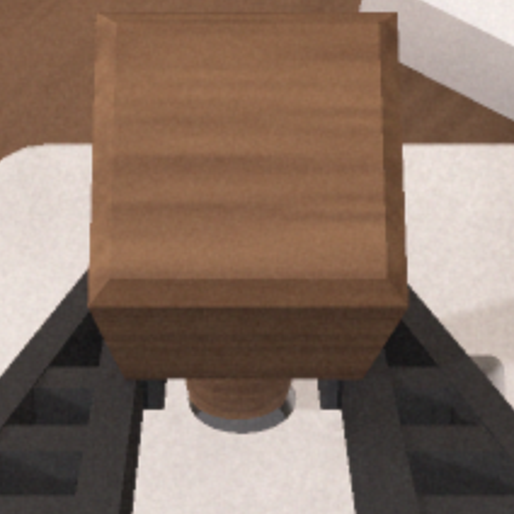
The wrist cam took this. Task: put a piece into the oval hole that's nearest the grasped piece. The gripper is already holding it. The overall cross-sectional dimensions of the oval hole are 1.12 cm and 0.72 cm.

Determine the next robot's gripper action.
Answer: It's lined up and straight, so guide it straight in.
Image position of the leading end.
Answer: (238, 389)
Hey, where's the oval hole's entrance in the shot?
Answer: (242, 398)
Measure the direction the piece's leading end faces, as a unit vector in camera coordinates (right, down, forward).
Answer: [0.00, 0.27, 0.96]
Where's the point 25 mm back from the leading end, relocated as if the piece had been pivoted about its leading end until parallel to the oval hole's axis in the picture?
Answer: (239, 342)
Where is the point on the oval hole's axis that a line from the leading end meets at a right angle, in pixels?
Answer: (243, 387)
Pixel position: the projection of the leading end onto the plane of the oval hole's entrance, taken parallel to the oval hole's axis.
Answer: (237, 401)
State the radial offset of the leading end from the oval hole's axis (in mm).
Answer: 0.6
